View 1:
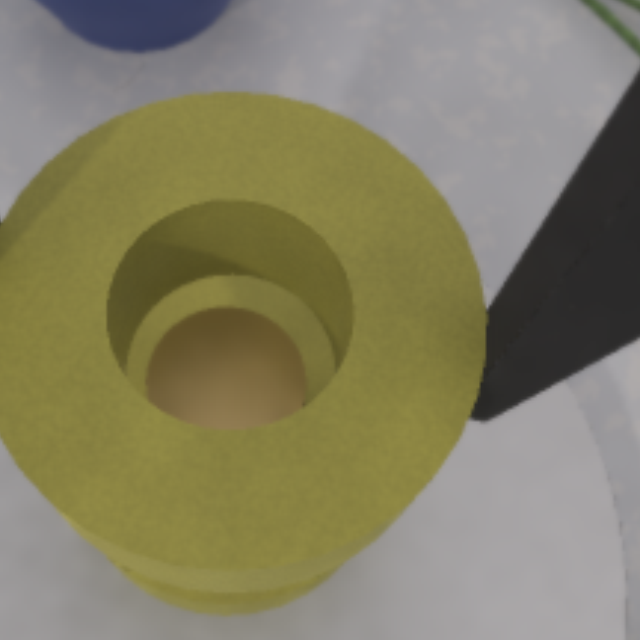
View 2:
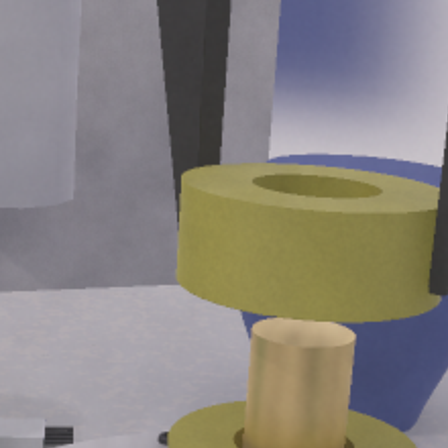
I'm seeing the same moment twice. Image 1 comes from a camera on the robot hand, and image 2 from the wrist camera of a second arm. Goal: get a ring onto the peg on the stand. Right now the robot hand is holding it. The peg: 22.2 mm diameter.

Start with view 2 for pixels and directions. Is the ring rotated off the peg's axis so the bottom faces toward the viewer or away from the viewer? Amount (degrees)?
0 degrees

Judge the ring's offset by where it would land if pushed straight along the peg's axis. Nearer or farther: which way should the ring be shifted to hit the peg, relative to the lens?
Farther
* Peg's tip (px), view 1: [226, 381]
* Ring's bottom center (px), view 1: [230, 370]
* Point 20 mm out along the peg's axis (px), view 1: [224, 330]
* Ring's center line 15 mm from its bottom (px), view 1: [230, 329]
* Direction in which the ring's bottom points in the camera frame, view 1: [0.00, 0.35, 0.94]
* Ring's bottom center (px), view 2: [308, 285]
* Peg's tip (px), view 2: [303, 331]
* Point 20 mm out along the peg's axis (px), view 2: [312, 239]
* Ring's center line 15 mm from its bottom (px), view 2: [314, 214]
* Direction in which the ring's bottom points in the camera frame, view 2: [-0.07, 0.95, 0.31]
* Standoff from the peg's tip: 10.7 mm
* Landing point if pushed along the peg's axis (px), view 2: [303, 334]
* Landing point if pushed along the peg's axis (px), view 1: [231, 395]
